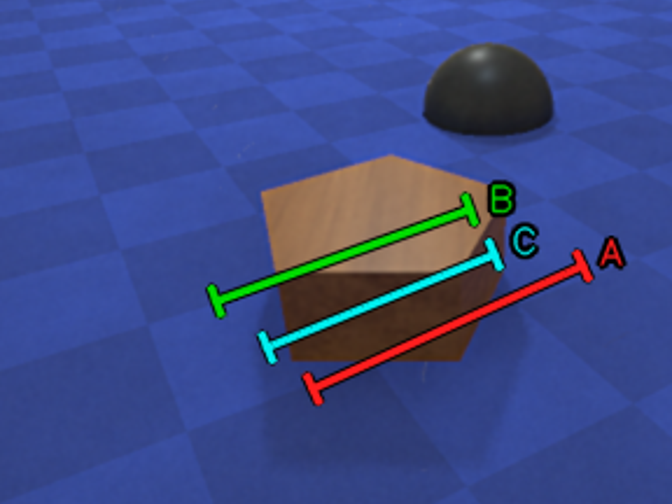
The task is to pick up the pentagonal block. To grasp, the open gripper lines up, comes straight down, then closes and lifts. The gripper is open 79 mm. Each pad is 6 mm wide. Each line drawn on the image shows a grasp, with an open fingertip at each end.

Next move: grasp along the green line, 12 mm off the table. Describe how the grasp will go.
It's held firmly, and lifts cleanly.
